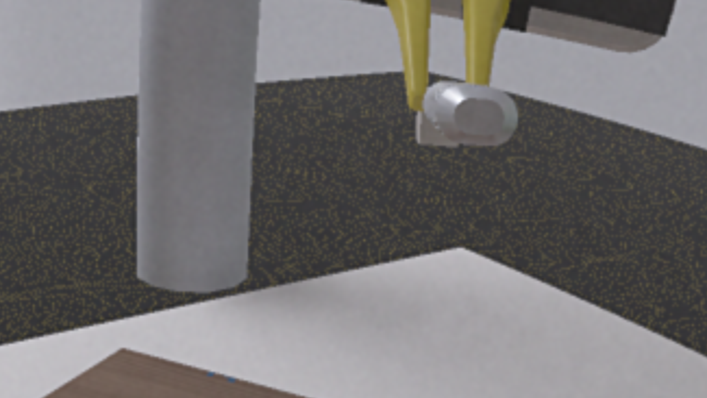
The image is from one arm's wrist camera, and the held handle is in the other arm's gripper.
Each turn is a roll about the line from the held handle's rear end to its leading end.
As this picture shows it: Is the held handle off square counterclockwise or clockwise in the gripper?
counterclockwise
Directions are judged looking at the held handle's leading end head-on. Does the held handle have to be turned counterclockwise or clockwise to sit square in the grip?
clockwise
